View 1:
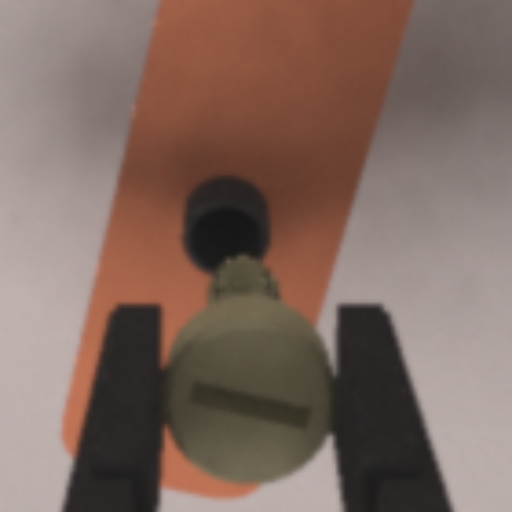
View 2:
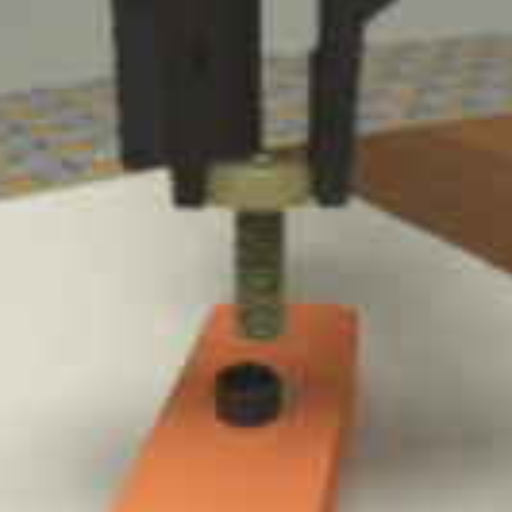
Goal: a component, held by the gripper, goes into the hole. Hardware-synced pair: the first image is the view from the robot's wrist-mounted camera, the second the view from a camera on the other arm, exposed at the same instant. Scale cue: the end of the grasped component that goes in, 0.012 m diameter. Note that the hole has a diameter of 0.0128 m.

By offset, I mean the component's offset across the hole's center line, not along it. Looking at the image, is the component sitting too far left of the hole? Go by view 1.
No

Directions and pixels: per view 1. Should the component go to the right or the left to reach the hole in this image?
The left

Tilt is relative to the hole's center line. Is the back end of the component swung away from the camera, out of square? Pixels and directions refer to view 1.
No

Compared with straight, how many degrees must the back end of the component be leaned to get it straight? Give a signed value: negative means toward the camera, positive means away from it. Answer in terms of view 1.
+11°

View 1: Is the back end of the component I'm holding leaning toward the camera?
Yes.

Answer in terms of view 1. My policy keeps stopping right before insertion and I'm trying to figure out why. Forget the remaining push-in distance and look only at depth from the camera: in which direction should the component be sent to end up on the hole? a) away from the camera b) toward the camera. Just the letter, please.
b

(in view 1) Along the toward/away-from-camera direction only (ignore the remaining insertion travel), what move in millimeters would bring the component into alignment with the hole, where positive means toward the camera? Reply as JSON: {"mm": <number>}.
{"mm": 2.8}
